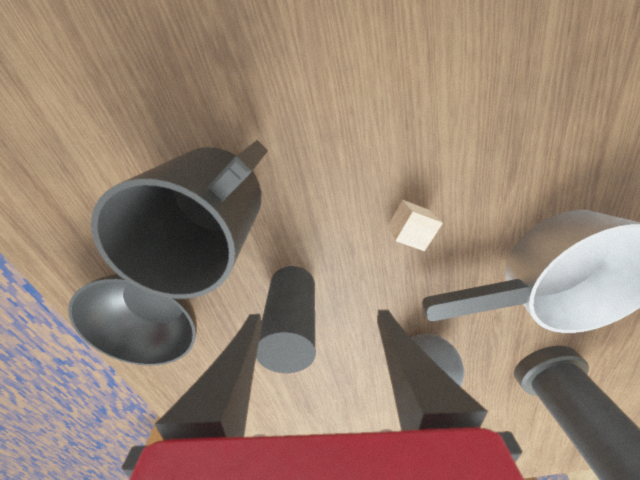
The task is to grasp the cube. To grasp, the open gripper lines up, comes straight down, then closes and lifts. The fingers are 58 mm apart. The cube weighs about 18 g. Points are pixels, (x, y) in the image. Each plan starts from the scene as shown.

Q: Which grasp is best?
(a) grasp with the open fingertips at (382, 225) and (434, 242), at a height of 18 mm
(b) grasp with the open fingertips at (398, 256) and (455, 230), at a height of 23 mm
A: (a)
